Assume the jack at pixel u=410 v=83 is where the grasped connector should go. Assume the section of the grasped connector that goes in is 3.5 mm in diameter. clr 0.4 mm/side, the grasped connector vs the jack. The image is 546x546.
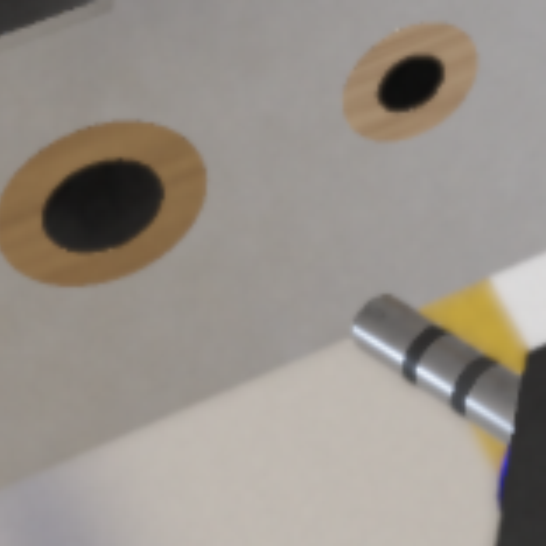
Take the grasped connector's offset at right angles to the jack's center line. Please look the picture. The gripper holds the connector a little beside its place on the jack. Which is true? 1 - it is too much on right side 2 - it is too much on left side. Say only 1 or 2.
2
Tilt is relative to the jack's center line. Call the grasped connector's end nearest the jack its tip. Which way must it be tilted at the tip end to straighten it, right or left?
right
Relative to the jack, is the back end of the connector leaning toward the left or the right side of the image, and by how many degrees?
Toward the right side, 21.6 degrees
